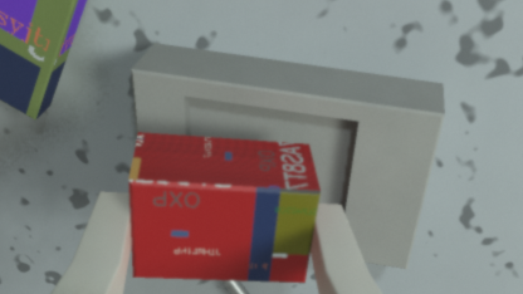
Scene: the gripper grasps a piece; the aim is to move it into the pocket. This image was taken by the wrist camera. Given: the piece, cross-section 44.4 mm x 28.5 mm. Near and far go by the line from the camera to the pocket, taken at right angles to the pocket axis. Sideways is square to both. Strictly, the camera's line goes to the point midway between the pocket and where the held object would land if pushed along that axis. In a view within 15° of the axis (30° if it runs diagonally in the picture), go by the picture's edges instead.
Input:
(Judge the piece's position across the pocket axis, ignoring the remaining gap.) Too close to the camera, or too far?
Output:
Too far.
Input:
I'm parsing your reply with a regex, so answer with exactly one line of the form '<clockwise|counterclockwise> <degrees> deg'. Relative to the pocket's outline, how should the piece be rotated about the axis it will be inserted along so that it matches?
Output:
counterclockwise 3 deg
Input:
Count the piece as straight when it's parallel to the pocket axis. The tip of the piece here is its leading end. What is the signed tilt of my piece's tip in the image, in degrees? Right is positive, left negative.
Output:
-13°
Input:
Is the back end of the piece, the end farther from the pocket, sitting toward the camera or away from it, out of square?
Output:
Toward the camera
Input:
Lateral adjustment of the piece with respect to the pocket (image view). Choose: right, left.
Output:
Right
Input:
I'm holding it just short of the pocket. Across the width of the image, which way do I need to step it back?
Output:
To the right.
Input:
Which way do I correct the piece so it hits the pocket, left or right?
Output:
right
